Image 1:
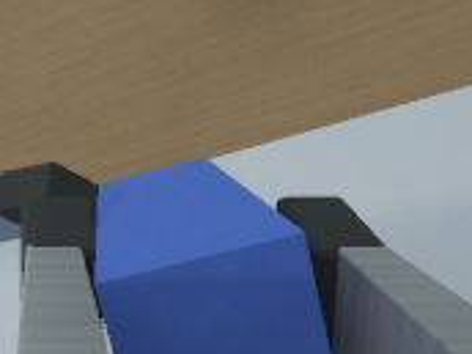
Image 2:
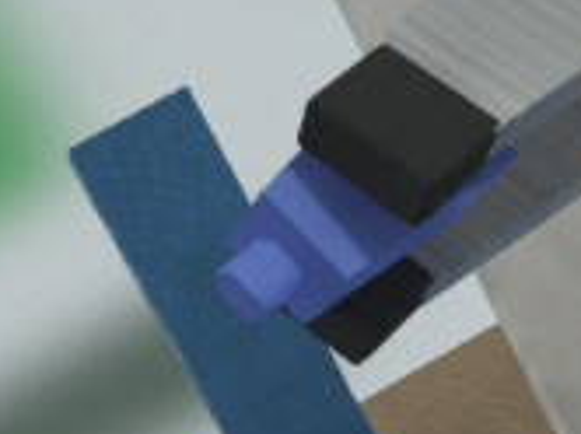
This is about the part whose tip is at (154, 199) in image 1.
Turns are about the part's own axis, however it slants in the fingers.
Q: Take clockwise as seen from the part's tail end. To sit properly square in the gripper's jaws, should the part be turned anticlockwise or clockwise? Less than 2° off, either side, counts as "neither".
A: Clockwise

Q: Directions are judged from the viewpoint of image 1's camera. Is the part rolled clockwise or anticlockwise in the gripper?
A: Anticlockwise

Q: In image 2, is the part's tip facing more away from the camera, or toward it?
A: Toward
